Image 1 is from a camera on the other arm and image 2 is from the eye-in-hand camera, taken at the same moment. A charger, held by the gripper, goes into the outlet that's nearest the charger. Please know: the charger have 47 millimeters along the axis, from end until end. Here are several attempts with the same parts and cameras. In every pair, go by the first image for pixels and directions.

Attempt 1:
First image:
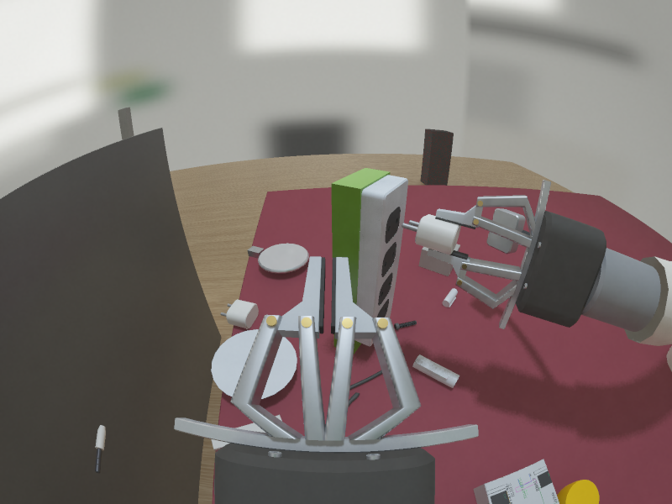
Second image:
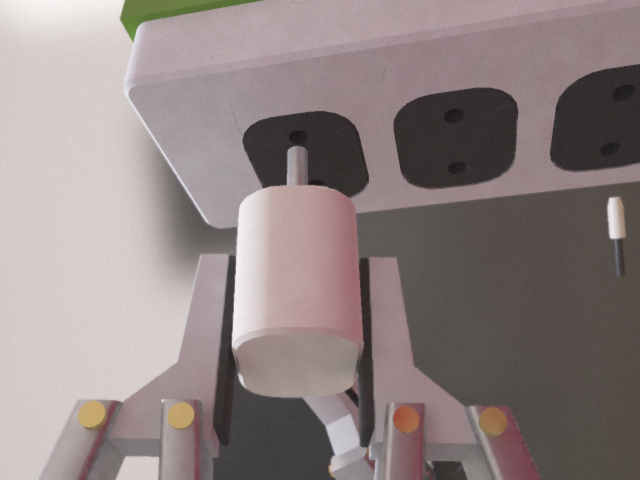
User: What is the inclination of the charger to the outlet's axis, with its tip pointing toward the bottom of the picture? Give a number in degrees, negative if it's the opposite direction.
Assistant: -2

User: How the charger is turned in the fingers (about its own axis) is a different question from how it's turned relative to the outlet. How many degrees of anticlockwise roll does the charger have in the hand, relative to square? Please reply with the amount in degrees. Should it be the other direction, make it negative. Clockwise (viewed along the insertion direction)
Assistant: 0

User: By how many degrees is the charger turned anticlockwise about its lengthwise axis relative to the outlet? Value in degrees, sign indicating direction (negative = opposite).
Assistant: -13

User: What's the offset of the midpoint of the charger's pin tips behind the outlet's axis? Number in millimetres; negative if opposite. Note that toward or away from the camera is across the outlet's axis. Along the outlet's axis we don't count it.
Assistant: 5.9
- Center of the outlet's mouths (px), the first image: [393, 224]
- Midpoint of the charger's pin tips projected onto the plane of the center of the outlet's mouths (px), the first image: [396, 221]

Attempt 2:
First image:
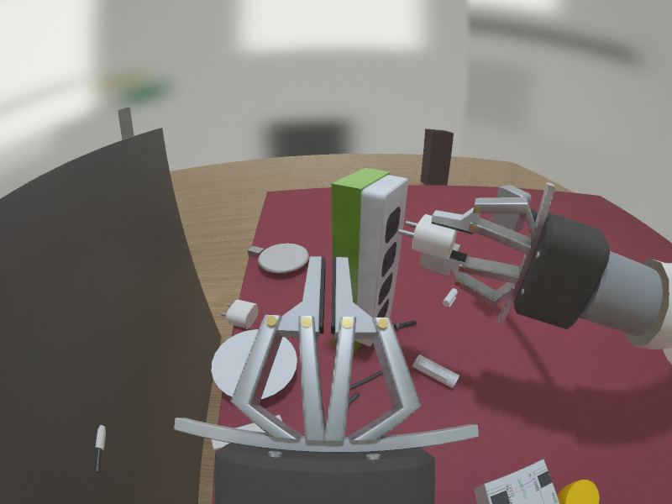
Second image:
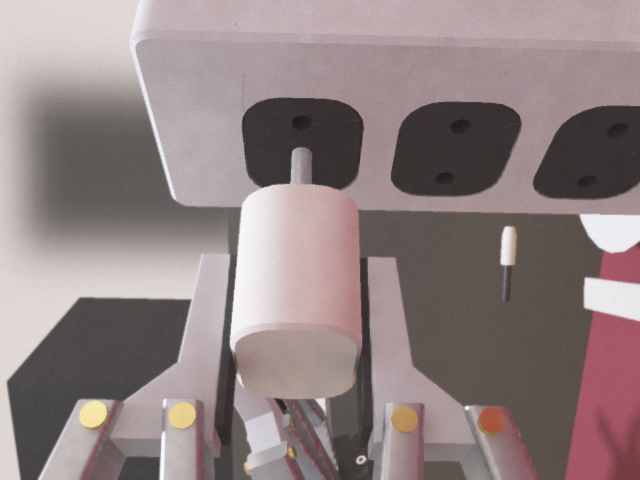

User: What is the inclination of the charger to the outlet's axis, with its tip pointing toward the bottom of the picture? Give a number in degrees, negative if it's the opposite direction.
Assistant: 0

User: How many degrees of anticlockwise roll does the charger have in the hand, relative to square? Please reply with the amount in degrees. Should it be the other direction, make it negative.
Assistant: 0

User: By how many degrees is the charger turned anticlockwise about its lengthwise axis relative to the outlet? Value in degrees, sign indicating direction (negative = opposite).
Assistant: 0

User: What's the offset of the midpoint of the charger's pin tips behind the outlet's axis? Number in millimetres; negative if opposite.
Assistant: 0.0
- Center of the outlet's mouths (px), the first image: [393, 224]
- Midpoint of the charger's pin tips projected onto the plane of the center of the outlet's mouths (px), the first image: [393, 224]

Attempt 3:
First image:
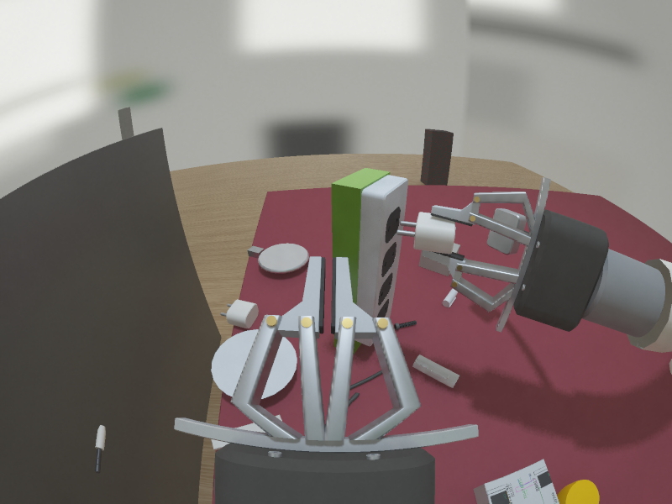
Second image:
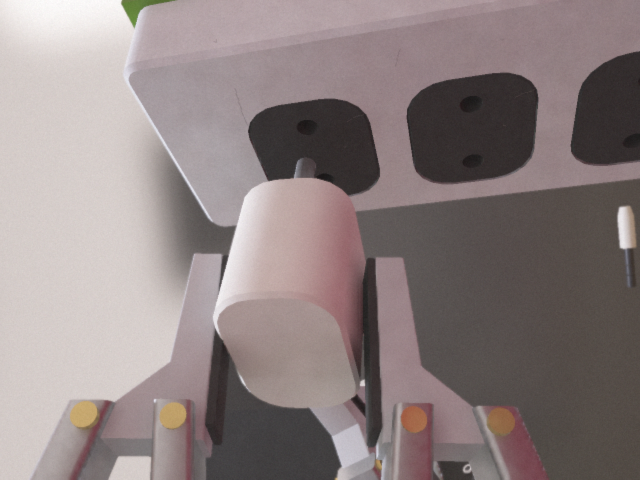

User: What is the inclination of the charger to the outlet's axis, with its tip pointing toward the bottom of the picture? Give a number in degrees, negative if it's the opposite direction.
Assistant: 7

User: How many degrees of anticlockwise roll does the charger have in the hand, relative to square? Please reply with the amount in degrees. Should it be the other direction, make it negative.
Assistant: 12

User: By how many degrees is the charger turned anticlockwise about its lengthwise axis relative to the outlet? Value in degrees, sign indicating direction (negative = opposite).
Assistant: -1

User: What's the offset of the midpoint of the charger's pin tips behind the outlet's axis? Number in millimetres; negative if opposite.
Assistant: -5.9
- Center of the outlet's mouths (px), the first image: [393, 224]
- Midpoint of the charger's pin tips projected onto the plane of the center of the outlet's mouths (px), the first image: [390, 225]
